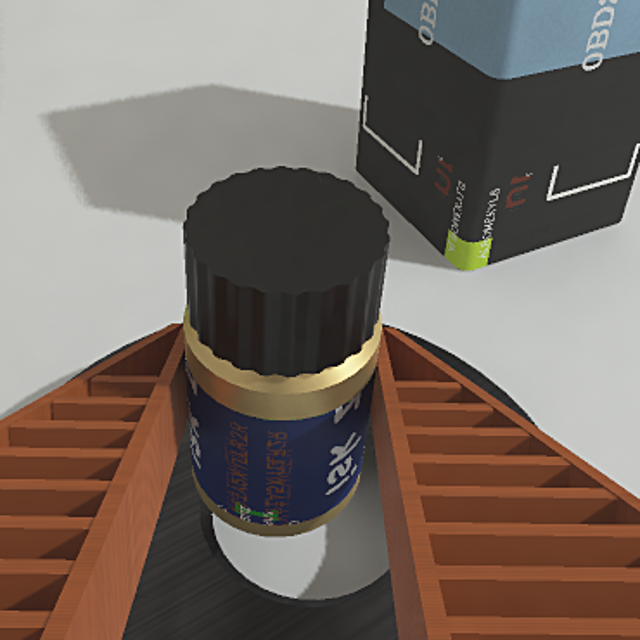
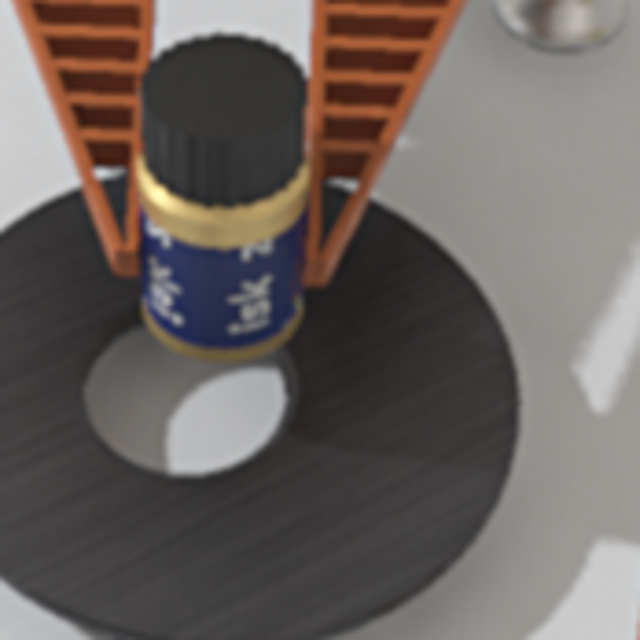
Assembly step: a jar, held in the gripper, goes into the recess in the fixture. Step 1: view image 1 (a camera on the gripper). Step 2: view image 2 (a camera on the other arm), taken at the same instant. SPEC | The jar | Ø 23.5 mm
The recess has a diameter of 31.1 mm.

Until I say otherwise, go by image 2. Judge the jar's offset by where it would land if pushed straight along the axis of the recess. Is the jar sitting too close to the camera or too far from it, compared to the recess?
Too far
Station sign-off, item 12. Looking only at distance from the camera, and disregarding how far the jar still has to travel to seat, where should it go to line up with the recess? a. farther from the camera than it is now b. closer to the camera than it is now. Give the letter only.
b
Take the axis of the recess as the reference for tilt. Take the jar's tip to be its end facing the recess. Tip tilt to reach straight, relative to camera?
2.6° away from the camera.
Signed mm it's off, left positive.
-6 mm
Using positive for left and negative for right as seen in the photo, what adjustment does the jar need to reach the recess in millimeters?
+6 mm
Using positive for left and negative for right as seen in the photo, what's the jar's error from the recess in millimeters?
-6 mm
